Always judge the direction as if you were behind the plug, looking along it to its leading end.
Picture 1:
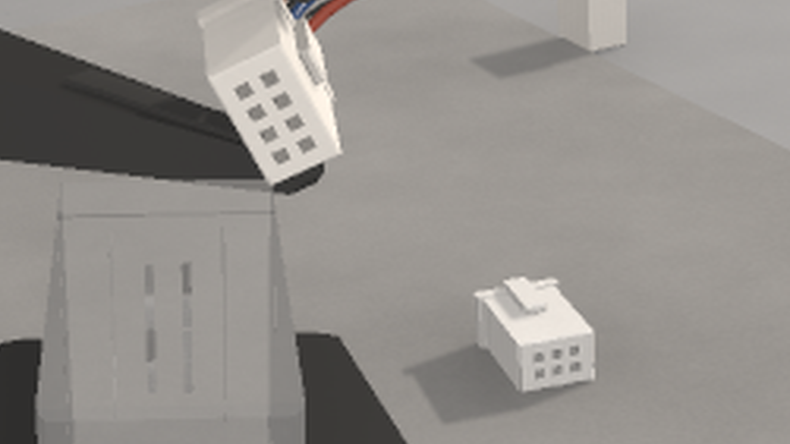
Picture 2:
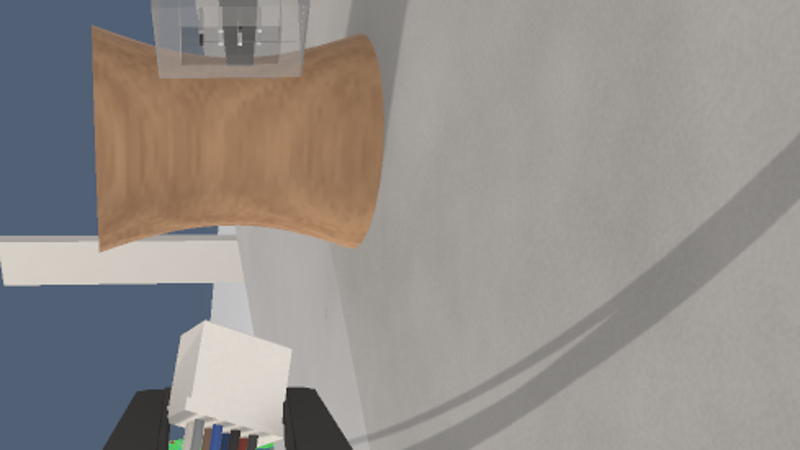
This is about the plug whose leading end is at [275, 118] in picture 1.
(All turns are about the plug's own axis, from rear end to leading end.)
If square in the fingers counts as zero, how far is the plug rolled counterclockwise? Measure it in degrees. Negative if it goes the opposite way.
-27
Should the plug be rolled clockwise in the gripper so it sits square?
No
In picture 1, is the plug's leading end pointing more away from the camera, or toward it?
Toward
